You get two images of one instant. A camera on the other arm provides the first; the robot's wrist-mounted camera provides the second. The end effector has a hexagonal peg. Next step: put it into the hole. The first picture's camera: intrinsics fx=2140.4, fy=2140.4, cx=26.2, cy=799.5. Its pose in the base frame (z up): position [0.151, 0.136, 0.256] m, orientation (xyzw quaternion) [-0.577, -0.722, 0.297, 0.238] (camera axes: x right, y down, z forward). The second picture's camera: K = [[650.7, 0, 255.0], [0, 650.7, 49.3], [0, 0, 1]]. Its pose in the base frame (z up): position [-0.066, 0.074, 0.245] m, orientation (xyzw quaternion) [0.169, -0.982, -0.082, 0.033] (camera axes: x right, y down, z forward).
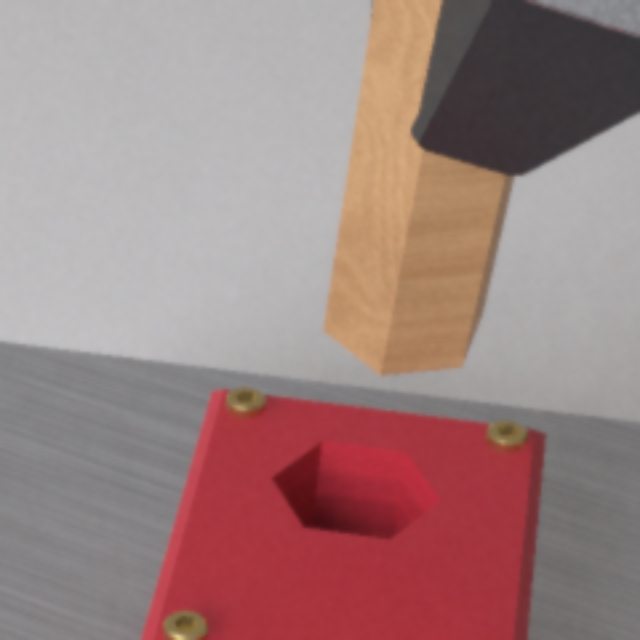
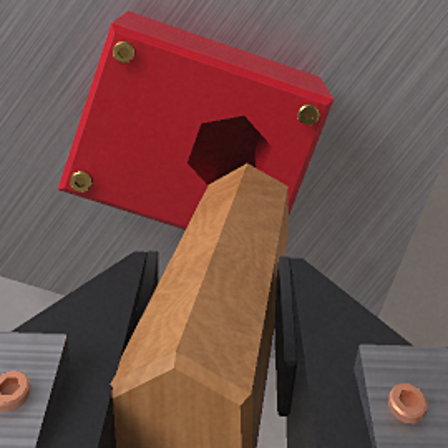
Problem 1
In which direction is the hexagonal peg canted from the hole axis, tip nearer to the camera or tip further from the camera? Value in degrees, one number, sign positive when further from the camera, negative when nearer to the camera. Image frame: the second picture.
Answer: 1
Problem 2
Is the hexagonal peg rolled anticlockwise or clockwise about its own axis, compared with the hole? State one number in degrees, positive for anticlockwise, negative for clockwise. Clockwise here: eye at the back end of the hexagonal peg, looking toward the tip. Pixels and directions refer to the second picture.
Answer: 21
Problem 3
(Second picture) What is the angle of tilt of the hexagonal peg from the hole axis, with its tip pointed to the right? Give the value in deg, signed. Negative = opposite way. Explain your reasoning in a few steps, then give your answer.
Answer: Tip at (249, 205)
50 mm back along its center line: (209, 332)
If it were straight, that would be at (257, 337)
The difference has a component of 48.3 px to the left
At about 6.48 px/mm, that's 48.3 / 6.48 = 7.5 mm
Its back end leans asin(7.5 / 50) = 9° that way, so its tip points to the right
So: 9
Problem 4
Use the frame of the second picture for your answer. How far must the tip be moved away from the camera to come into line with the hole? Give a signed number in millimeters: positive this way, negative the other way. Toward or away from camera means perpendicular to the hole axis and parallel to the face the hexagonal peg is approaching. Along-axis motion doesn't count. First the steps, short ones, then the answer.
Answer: The second picture: tip at (249, 205), hole at (229, 155)
The first picture: tip at (401, 330), hole at (355, 489)
Let g be the gap along the axis, d the offset away from the second picture's camera, and s the offset to the right in the second picture
s ≈ 4.4 mm
In the second picture it looks 11.4 mm out along the axis: 0.33 g + 0.94 d - 0.04 s = 11.4
In the first picture it looks 20.6 mm out along the axis: 0.8 g + 0.2 d + 0.56 s = 20.6
Solving: g = 21.5 mm, d = 4.8 mm
So: -4.8
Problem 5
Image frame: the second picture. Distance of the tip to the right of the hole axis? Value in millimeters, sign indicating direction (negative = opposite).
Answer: 4.4
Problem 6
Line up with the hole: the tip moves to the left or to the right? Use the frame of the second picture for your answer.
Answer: left
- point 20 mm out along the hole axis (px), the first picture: (372, 361)
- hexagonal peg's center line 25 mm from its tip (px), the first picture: (432, 168)
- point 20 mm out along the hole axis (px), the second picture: (229, 183)
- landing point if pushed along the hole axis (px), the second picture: (247, 172)
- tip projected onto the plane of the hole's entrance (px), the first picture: (381, 466)
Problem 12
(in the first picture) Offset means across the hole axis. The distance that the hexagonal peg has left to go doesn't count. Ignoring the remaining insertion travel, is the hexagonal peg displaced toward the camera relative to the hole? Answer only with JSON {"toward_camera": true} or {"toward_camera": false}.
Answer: {"toward_camera": false}
